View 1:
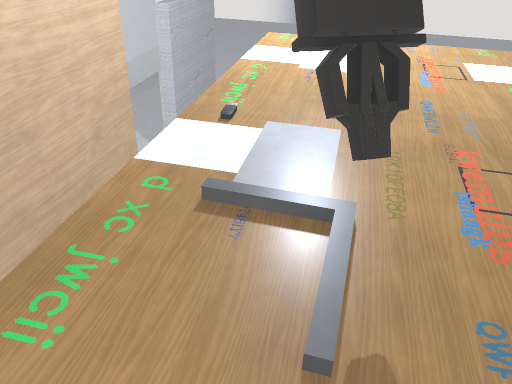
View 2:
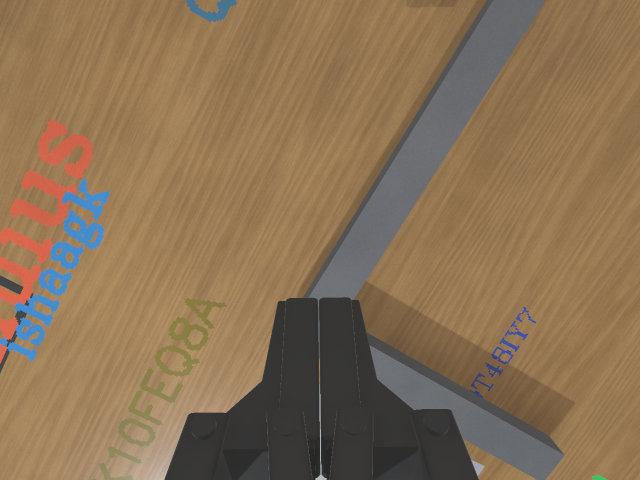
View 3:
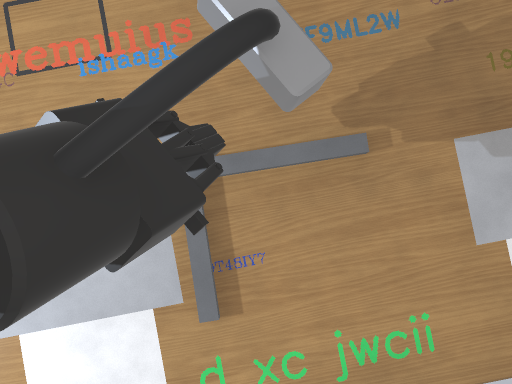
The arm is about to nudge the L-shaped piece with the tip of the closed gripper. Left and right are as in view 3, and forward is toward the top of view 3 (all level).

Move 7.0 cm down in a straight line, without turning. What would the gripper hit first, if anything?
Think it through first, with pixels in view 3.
Path of the gripper's tip: (209, 141) to (217, 154)
Height above the table: 6.7 cm to -0.3 cm
After 5.1 cm, a finger hits the L-shaped piece at (214, 164).
Answer: The L-shaped piece
